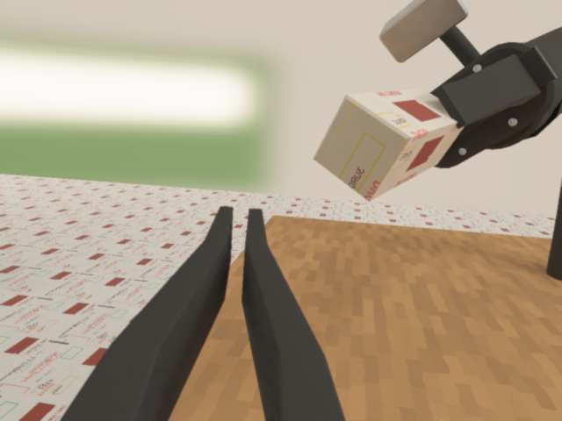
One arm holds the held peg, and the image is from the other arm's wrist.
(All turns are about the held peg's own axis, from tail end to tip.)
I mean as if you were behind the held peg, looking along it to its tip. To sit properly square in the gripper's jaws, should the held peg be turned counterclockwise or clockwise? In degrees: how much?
24 degrees counterclockwise
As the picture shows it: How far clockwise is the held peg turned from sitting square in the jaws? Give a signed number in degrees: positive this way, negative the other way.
-24
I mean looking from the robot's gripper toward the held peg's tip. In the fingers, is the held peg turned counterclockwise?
No
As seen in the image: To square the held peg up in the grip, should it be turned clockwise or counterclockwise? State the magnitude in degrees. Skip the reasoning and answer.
24 degrees clockwise
